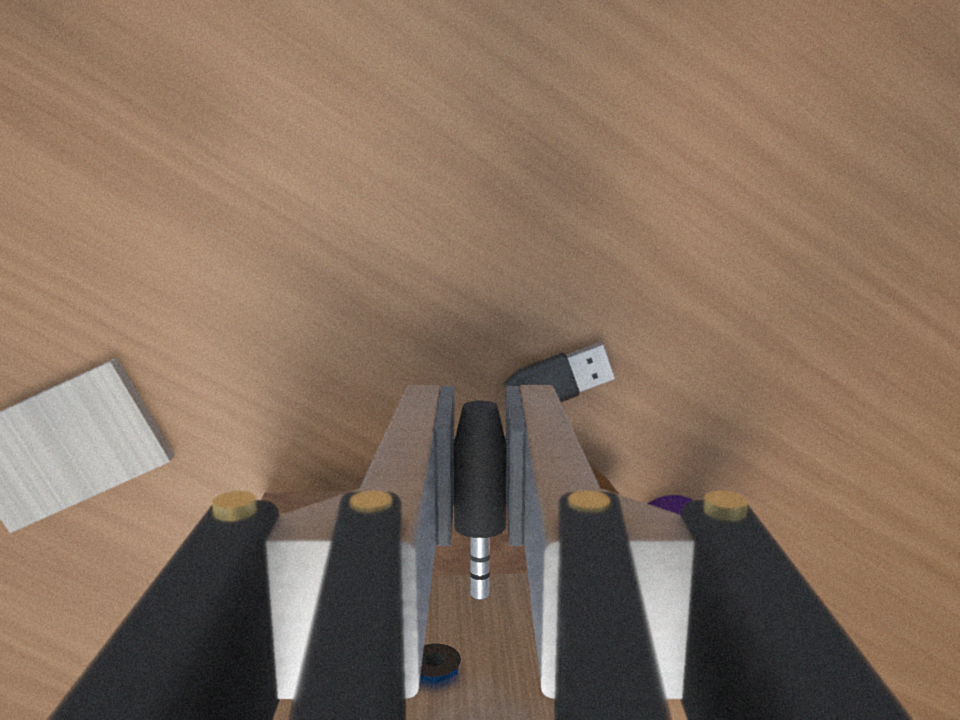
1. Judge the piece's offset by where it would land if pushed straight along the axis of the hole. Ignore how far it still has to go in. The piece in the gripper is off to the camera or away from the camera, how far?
Away from the camera, 4 mm.

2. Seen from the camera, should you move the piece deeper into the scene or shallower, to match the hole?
Shallower

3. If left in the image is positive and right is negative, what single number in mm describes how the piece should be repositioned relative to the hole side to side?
+8 mm
